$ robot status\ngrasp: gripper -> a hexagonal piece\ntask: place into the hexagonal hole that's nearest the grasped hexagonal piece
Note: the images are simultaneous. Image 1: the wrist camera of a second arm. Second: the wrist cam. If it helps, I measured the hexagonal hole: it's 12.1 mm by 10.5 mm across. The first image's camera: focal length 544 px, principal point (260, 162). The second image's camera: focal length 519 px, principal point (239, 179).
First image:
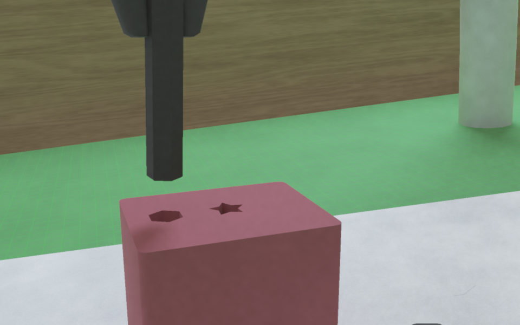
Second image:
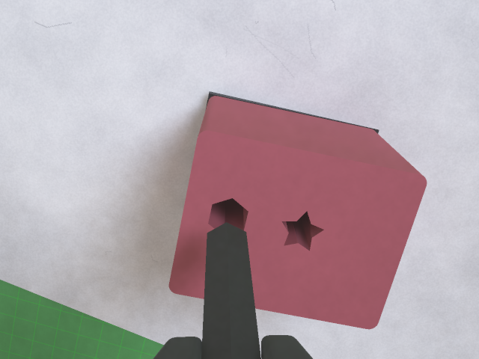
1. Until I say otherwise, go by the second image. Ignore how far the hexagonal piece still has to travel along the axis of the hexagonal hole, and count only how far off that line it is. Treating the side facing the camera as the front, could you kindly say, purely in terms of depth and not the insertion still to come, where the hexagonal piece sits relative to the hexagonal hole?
Behind it
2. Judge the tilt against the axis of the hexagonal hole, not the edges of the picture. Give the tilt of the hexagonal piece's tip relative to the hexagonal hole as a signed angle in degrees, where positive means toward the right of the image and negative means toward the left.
-2°
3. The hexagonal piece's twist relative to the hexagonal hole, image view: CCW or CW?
CCW
